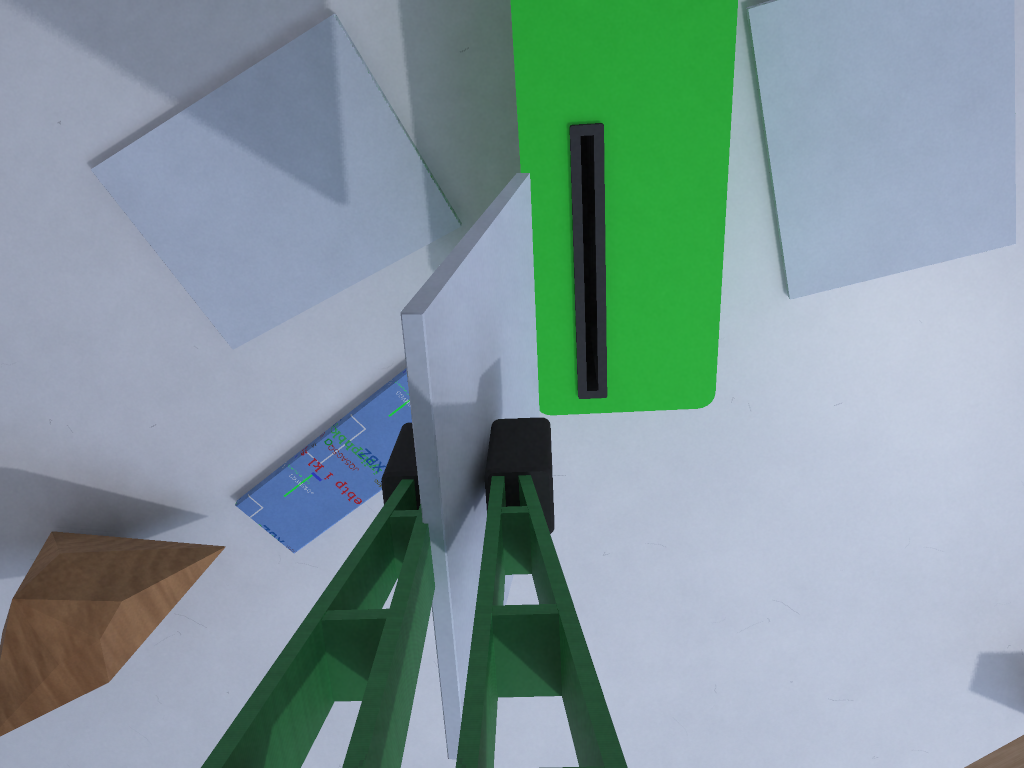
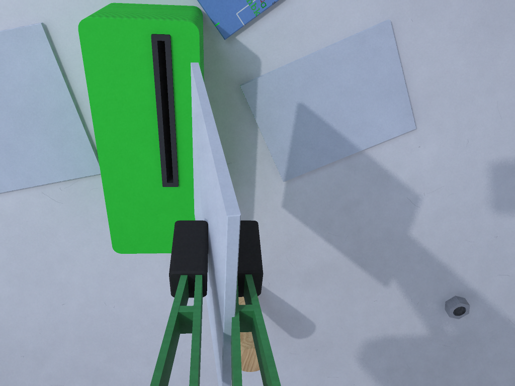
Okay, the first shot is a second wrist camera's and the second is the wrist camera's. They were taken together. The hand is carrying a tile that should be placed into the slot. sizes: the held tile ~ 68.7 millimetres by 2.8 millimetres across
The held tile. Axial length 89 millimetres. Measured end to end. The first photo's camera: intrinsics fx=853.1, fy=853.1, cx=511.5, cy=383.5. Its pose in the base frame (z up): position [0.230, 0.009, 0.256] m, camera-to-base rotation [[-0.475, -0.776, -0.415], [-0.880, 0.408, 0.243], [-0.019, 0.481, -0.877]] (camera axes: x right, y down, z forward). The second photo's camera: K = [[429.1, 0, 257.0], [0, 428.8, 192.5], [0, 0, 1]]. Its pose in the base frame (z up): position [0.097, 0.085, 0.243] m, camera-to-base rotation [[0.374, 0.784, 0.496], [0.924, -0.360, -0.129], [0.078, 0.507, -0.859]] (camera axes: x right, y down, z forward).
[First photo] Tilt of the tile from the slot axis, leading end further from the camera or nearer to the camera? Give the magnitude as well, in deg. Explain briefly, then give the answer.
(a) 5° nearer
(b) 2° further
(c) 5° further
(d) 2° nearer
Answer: Leading end at x=530, y=328
50 mm back along its center line: x=490, y=429
If it were straight, that would be at x=530, y=452
The difference has a component of 23.5 px nearer to the camera
At about 4.95 px/mm, that's 23.5 / 4.95 = 4.7 mm
Its back end leans asin(4.7 / 50) = 5° that way, so its leading end points further from the camera
Final answer: c
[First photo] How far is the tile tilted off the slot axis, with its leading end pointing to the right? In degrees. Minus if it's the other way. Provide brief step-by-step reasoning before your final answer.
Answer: Leading end at x=530, y=328
50 mm back along its center line: x=490, y=429
If it were straight, that would be at x=530, y=452
The difference has a component of 37.0 px to the left
At about 5.82 px/mm, that's 37.0 / 5.82 = 6.4 mm
Its back end leans asin(6.4 / 50) = 7° that way, so its leading end points to the right
Final answer: 7
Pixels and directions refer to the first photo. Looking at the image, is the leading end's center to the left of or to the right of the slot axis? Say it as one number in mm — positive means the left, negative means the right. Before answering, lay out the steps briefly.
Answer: Leading end at x=530, y=328, slot at x=590, y=272
Gap along the axis ≈ 31.6 mm
Pushed straight in, it lands at x=530, y=276
Its miss has a component of 60.1 px to the left
Scale that way ≈ 3.92 px/mm
Offset = 60.1 / 3.92 = 15.3 mm
Final answer: 15.3
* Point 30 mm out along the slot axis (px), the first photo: x=598, y=322
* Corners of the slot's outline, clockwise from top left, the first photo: x=580, y=135, x=593, y=135, x=598, y=390, x=586, y=391
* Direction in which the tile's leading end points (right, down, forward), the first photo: [0.15, -0.40, 0.90]
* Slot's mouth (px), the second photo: x=166, y=118
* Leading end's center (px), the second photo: x=196, y=146
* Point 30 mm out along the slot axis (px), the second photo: x=158, y=144
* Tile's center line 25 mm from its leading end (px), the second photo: x=202, y=180
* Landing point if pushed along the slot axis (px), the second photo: x=199, y=118
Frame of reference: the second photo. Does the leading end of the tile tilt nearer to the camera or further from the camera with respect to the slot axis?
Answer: Nearer
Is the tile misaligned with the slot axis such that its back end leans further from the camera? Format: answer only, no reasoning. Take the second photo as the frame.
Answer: Yes
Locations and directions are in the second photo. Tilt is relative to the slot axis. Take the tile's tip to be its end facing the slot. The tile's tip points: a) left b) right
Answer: a
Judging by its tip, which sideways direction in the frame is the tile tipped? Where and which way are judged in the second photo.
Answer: Left
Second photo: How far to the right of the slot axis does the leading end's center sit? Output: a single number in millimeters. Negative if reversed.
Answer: 14.9
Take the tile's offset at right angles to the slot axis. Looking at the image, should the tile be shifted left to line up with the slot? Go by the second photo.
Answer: Yes
